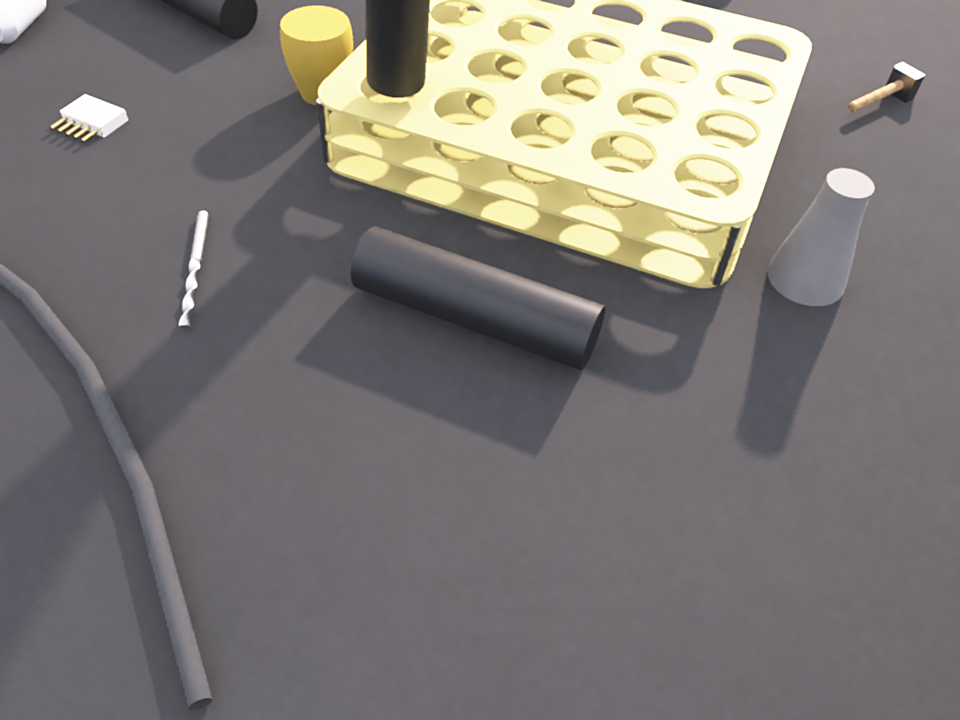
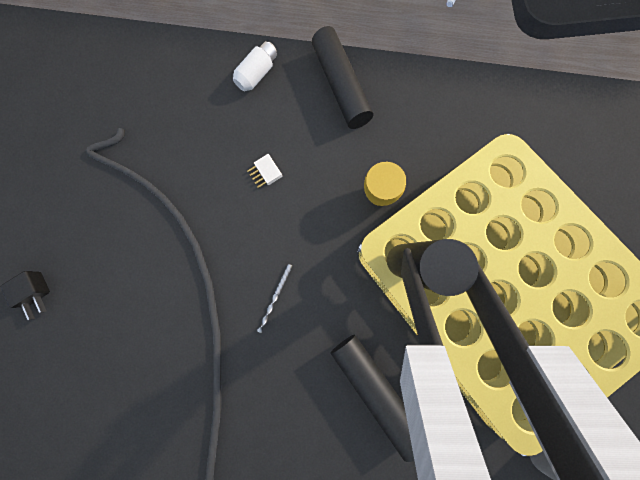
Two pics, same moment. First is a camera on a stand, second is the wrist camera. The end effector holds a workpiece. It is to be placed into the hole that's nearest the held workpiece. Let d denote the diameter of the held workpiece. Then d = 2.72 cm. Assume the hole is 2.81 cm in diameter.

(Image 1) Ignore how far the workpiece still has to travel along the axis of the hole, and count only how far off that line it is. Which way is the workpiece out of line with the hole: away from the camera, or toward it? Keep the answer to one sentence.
It is out of line toward the camera.
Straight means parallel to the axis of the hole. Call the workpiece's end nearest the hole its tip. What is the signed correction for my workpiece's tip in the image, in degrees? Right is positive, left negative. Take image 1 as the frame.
3°
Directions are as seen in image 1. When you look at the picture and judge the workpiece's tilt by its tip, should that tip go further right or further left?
The tip should go further right.
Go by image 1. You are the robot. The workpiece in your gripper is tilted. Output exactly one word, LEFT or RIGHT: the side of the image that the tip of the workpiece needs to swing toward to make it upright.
RIGHT
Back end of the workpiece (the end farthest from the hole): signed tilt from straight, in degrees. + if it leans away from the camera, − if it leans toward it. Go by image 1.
-6°
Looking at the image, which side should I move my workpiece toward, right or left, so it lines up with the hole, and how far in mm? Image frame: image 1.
Left, 3.1 mm
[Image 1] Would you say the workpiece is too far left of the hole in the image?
No
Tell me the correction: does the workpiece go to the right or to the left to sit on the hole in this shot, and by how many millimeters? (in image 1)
To the left, 3.1 millimeters
